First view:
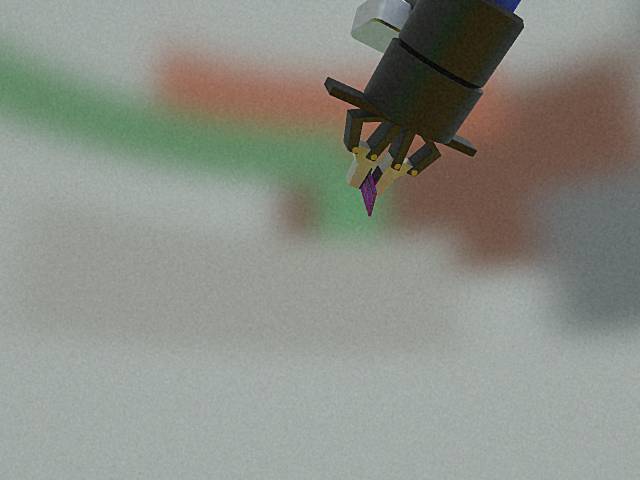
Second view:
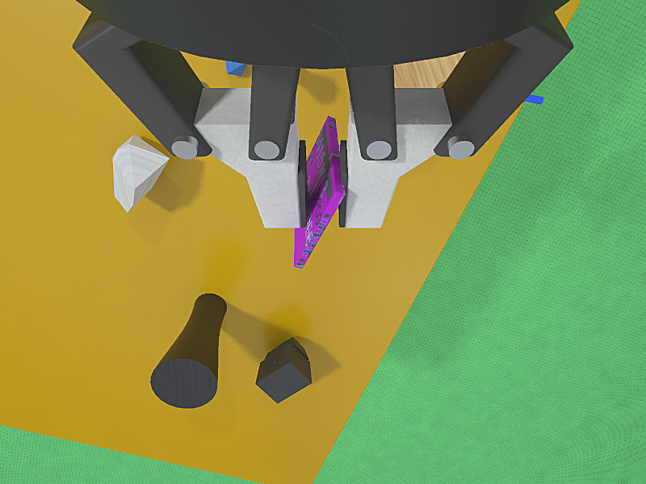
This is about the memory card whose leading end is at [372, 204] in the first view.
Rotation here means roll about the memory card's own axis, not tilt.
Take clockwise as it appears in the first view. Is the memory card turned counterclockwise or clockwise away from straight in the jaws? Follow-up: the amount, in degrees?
counterclockwise, 23°

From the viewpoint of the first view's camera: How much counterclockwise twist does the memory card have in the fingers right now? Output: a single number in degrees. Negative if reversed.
+23

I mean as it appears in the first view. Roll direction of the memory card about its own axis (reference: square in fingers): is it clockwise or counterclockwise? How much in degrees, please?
counterclockwise, 23°
